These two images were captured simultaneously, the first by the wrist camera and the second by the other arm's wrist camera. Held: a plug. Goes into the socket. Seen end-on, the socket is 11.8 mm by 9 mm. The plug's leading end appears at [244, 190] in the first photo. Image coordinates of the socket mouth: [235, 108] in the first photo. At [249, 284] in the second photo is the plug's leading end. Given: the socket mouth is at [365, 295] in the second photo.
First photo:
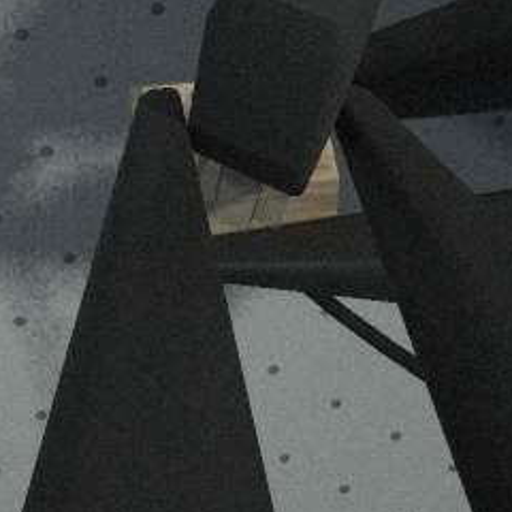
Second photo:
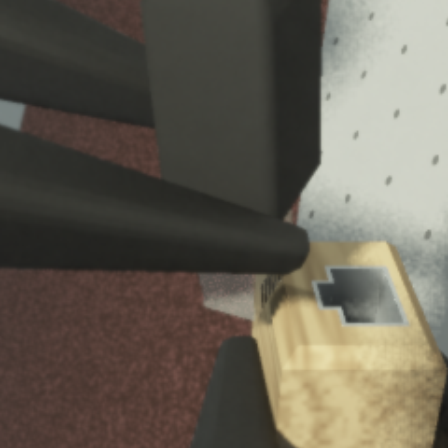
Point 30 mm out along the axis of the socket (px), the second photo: [397, 62]
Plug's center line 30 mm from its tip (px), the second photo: [237, 69]
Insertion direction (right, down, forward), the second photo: [0.00, 0.86, 0.52]
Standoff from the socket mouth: 1.2 mm
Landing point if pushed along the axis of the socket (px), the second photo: [249, 292]
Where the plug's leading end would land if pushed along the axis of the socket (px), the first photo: [244, 195]
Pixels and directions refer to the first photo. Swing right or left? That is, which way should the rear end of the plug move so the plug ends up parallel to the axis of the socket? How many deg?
Left, 9°
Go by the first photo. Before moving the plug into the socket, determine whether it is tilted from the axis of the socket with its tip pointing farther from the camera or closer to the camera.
Farther
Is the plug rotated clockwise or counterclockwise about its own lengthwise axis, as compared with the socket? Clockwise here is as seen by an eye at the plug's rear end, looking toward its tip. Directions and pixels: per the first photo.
Clockwise
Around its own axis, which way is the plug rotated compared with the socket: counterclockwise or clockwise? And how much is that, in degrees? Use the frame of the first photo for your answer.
Clockwise, 29°
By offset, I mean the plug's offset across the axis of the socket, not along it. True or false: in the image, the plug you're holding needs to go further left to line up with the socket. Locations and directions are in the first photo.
True
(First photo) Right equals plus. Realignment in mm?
-0.6 mm
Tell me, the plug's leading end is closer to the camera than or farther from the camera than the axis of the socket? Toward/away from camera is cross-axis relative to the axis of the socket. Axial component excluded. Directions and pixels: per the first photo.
Closer
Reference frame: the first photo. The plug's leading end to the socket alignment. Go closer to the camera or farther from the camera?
Farther
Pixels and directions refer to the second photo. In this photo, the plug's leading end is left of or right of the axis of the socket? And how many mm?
Left, 14.0 mm
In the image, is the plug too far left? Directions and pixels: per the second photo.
Yes
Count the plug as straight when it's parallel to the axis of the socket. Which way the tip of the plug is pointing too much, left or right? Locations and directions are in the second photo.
It points too much to the right.
